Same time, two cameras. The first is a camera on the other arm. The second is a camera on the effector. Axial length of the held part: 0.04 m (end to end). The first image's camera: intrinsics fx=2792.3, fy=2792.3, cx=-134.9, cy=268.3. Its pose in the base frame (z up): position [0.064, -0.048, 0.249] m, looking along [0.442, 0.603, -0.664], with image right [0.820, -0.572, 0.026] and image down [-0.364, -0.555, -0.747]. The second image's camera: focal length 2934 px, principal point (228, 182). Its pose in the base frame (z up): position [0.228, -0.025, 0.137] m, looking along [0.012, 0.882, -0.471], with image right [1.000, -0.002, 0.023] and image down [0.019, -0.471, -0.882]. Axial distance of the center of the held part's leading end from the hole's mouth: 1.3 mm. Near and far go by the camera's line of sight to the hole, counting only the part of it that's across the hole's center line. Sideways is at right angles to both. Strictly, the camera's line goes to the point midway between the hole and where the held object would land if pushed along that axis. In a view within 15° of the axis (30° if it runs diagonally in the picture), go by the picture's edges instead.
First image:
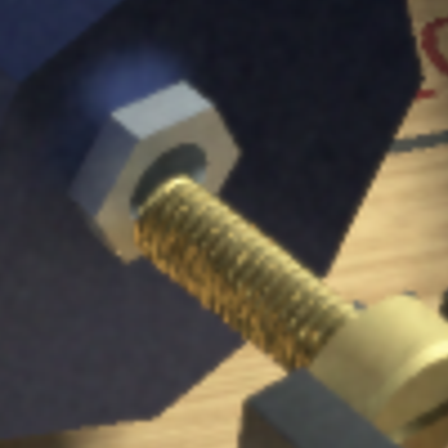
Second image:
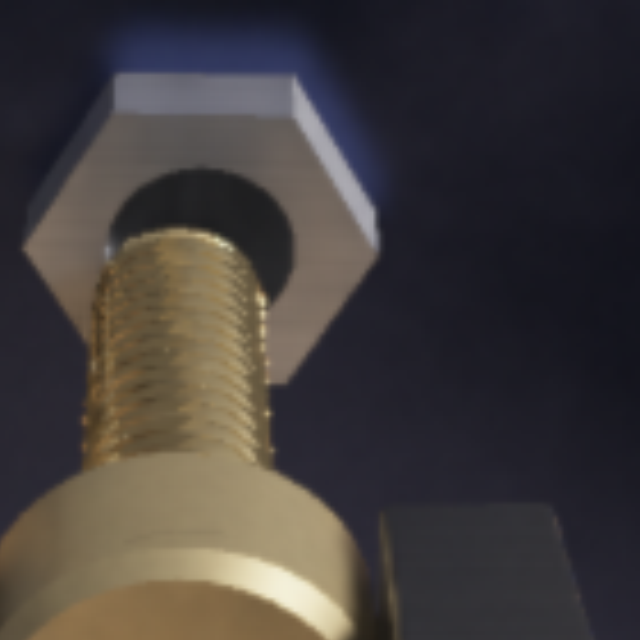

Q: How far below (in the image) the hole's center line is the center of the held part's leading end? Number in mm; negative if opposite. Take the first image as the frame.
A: 2.6
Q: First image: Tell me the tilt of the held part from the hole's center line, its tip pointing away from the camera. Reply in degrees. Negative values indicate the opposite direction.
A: 0
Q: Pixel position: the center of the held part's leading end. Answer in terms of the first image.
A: (164, 213)
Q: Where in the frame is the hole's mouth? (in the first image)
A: (168, 185)
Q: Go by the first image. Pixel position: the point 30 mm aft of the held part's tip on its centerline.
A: (354, 368)
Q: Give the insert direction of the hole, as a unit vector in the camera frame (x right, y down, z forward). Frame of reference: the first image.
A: [-0.57, -0.56, 0.60]
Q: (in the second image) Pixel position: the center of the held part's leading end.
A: (176, 300)
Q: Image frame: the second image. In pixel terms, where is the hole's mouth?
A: (201, 251)
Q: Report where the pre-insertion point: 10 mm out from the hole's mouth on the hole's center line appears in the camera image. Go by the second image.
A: (199, 341)
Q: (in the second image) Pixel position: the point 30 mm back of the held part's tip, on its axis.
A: (177, 608)
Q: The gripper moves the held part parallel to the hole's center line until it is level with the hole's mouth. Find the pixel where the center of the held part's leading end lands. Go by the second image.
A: (177, 288)
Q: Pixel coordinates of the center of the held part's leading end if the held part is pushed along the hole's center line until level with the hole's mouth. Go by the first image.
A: (157, 207)
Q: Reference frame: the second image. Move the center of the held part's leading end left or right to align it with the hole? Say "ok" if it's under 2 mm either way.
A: ok
